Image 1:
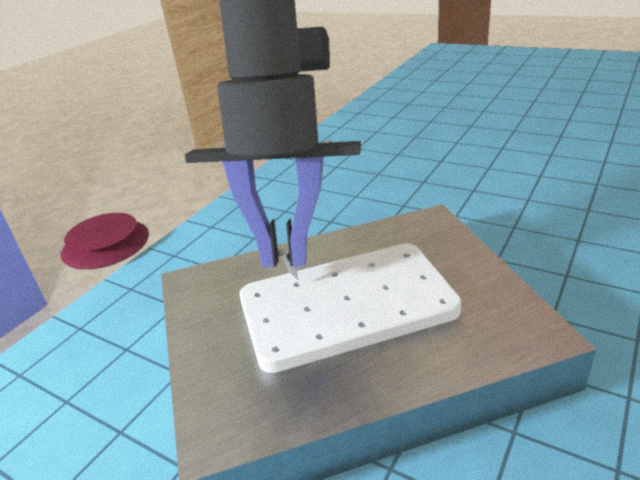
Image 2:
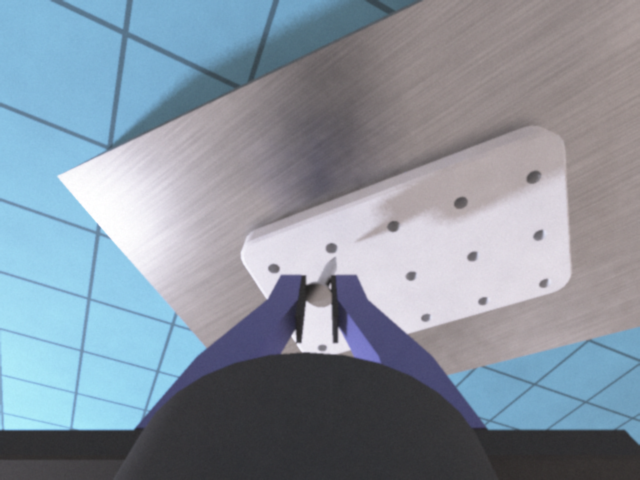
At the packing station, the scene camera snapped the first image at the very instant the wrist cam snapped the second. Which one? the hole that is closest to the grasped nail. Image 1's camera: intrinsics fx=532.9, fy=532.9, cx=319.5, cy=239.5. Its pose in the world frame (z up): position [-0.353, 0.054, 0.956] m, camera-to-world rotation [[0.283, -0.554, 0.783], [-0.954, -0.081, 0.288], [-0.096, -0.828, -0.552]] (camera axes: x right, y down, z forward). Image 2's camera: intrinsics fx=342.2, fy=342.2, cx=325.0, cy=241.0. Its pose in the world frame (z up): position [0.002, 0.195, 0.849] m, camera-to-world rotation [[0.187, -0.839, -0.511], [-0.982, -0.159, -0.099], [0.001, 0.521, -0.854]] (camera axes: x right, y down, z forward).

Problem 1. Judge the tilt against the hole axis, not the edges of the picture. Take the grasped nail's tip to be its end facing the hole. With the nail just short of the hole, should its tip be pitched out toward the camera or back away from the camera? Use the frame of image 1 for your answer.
Back away from the camera

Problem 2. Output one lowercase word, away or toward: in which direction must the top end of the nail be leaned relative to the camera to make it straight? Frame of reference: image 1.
toward

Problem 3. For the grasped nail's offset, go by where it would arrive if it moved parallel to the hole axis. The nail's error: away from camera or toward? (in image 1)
Toward the camera.

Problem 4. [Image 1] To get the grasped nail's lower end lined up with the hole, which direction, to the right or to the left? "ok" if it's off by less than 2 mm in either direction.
ok

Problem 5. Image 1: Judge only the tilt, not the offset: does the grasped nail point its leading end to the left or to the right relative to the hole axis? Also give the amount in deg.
right, 15.7°

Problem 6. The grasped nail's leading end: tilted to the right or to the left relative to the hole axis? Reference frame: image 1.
right

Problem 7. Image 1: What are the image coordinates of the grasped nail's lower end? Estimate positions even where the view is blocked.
(298, 280)

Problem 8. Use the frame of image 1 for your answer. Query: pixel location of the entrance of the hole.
(296, 284)

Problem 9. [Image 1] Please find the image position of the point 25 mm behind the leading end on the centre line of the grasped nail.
(283, 252)

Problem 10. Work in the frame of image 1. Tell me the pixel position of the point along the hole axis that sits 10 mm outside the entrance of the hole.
(295, 273)

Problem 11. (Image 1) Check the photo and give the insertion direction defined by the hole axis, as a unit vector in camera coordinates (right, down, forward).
[0.10, 0.83, 0.55]

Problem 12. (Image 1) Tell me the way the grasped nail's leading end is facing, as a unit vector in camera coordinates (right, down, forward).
[0.37, 0.79, 0.50]

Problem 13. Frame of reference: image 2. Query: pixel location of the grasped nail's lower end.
(335, 257)

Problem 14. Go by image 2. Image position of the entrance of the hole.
(331, 248)

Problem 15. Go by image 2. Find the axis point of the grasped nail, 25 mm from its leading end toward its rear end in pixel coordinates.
(318, 293)

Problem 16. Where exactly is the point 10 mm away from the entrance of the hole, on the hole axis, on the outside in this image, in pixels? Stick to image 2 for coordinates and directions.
(332, 261)

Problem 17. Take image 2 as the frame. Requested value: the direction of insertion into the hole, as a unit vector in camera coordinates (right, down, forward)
[0.00, -0.52, 0.85]

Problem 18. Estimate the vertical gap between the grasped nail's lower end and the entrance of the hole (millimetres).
5.0 mm

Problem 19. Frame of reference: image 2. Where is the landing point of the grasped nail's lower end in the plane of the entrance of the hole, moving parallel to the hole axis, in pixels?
(335, 250)

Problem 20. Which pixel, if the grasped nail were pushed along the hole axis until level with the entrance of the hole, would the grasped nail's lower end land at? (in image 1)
(298, 285)
